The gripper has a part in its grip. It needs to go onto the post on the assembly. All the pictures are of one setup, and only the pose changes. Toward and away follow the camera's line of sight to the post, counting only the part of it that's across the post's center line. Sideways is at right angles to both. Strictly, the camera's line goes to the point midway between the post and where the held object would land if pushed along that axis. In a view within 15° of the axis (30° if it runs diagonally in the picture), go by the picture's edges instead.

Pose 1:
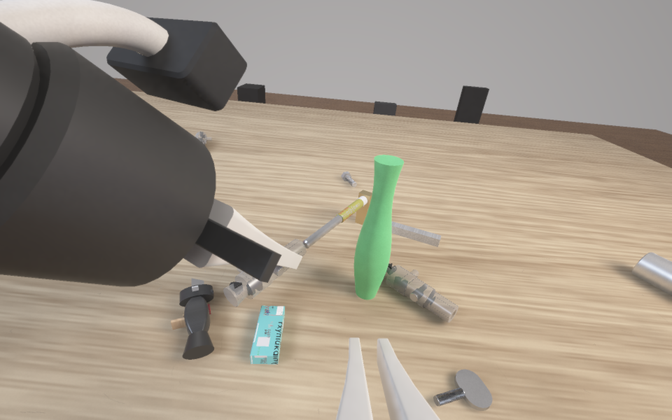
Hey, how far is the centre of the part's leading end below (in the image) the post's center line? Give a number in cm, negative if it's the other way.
-0.2

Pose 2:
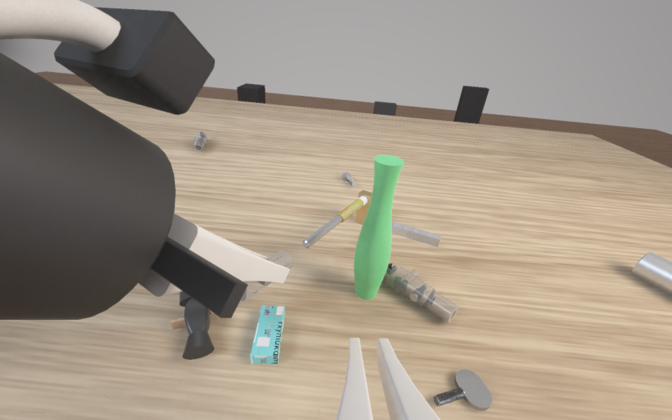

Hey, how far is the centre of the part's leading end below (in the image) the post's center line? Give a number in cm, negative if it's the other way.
0.0

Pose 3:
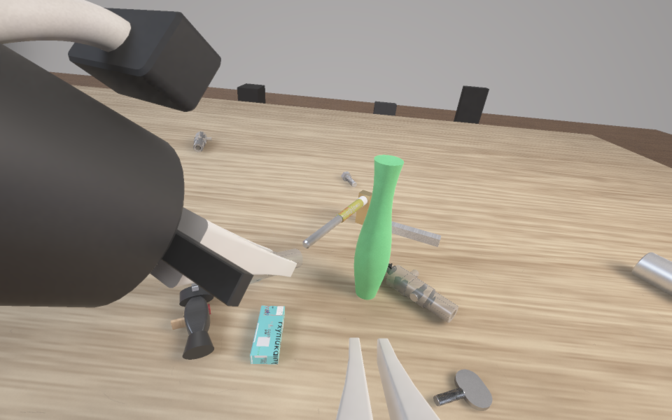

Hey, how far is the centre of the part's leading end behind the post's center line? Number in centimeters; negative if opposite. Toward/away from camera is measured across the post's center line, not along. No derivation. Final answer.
-0.3

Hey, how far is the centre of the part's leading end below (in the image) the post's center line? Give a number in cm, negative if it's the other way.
+0.4

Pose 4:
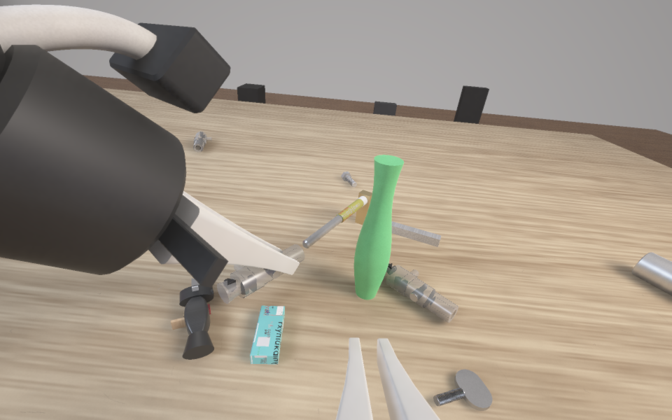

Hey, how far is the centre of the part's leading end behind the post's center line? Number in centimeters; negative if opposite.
+0.2

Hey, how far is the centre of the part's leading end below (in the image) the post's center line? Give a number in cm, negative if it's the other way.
+0.2

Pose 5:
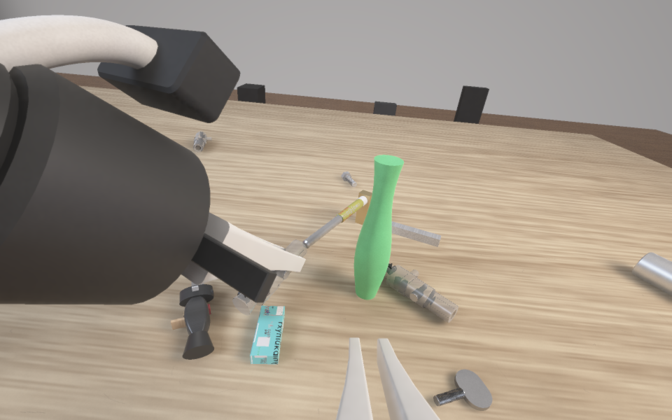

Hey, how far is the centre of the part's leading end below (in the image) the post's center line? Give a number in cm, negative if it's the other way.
-0.1

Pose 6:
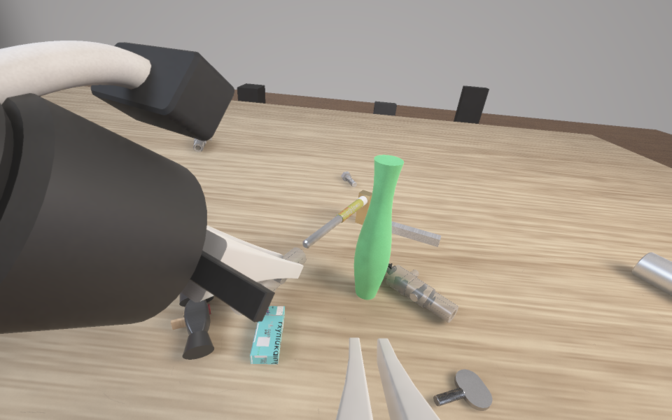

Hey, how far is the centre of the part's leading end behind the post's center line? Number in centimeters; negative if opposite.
+0.5

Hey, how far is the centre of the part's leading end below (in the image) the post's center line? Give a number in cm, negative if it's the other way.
+0.4

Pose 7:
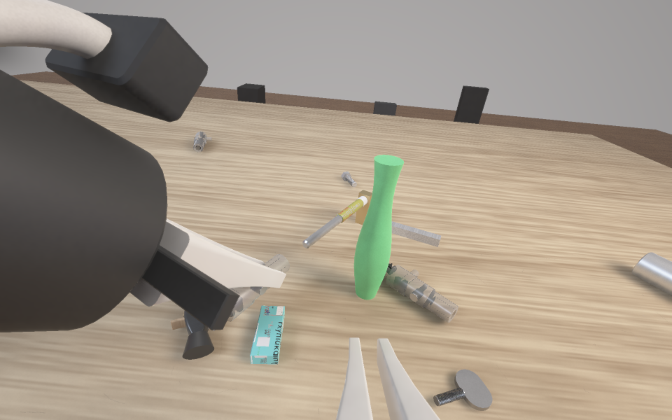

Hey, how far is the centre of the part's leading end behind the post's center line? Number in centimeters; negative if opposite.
0.0

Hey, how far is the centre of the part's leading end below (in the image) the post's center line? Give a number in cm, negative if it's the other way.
0.0

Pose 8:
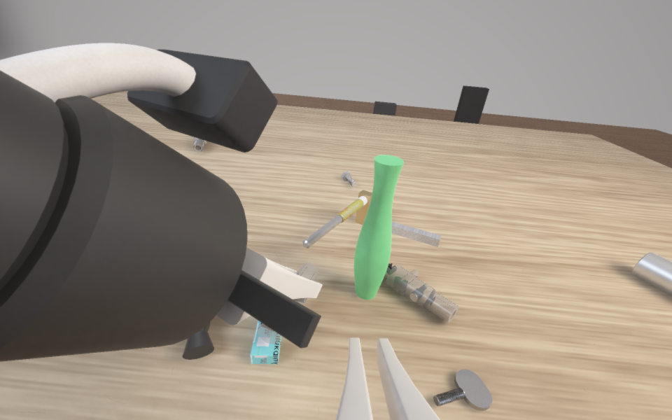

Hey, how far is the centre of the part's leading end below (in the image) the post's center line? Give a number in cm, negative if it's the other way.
+1.9
